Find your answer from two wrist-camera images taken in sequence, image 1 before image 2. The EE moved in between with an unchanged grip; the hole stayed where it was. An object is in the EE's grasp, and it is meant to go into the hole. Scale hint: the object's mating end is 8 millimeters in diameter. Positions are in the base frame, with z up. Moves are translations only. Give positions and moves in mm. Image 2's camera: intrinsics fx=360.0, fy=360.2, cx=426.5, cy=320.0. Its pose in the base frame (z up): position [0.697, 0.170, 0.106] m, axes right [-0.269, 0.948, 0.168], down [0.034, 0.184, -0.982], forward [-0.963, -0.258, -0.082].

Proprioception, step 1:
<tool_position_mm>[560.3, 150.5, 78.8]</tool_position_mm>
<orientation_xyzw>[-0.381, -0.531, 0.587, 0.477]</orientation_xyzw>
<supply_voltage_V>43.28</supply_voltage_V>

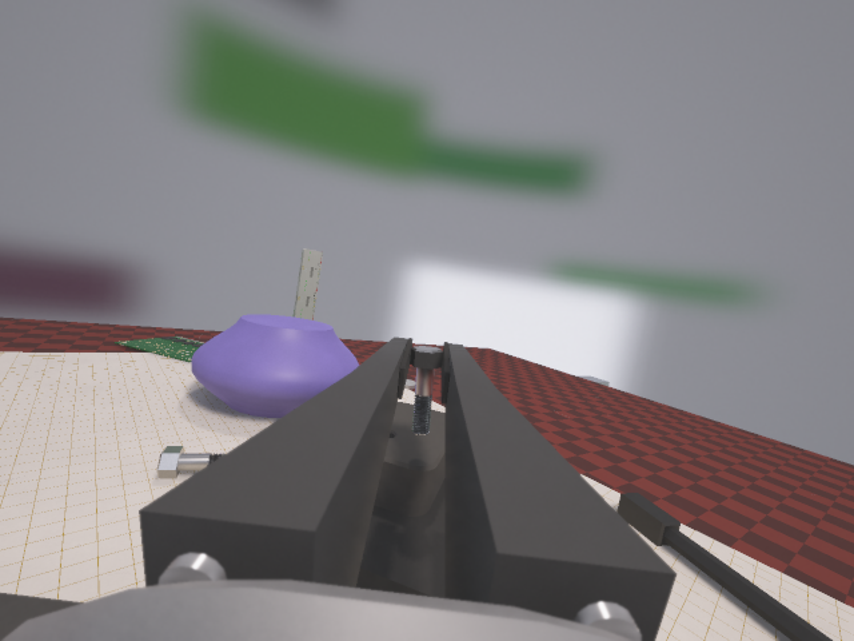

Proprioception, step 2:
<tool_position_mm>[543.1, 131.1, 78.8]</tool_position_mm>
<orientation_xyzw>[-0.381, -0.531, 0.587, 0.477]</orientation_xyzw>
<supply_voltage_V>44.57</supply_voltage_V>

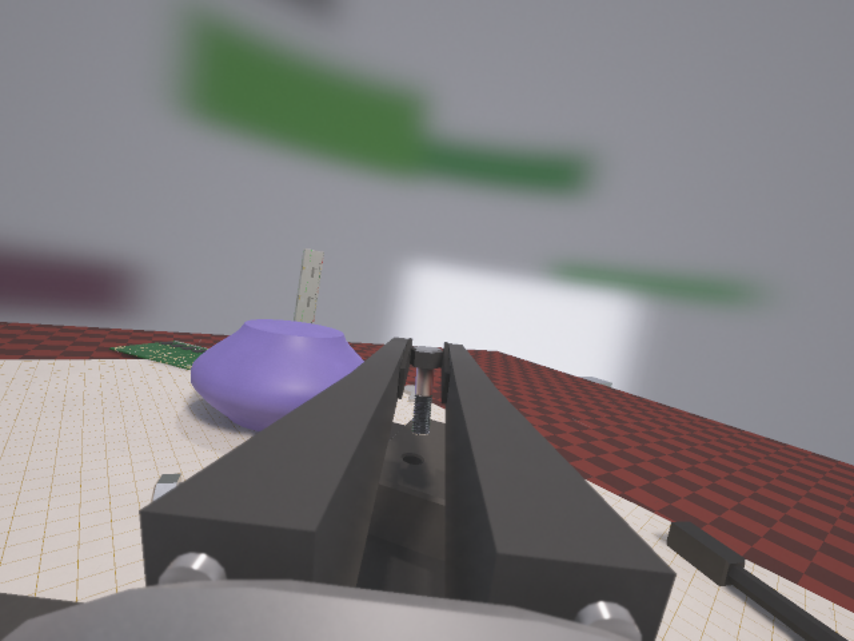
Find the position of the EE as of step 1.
[560.3, 150.5, 78.8]
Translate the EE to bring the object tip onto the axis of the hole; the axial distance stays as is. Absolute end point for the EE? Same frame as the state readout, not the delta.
[544.2, 129.9, 78.8]
